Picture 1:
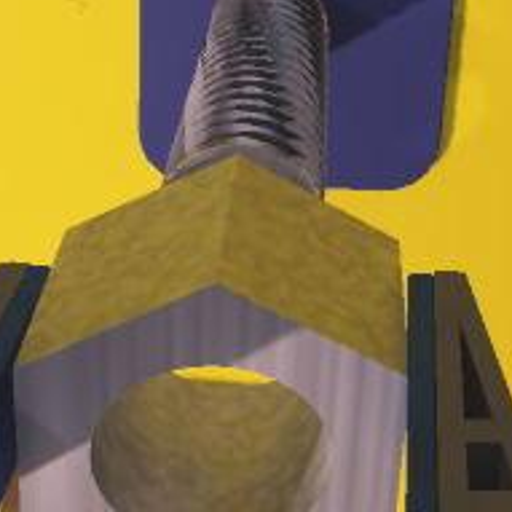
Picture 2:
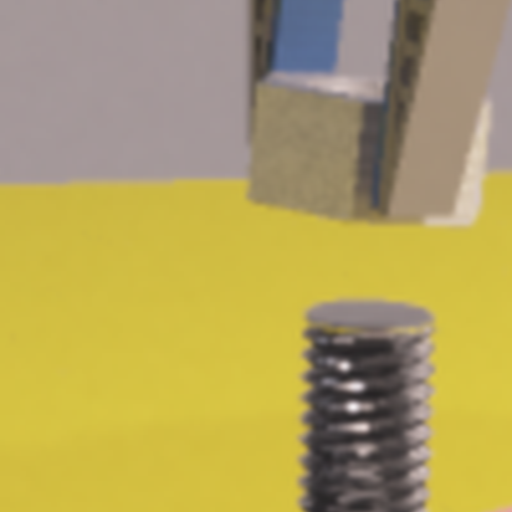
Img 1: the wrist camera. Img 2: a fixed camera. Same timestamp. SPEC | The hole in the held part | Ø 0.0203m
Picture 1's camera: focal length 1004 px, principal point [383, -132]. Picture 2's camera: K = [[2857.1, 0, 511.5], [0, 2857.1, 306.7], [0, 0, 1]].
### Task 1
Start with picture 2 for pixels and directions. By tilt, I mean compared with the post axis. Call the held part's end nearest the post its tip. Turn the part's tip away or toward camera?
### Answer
away

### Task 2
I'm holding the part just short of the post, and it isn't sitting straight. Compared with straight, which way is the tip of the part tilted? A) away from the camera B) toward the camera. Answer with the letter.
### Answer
B

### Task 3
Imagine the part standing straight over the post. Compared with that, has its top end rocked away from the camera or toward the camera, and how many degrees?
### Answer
Away from the camera, 2 degrees.

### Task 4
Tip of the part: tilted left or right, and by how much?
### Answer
Left by 4°

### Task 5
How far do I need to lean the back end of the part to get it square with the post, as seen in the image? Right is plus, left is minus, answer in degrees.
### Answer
-4°

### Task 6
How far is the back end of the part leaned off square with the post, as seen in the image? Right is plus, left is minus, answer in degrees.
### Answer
4°

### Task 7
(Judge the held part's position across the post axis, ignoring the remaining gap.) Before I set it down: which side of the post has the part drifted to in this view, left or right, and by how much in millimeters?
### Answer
Left, 1 millimeter

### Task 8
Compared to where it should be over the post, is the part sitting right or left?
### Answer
left
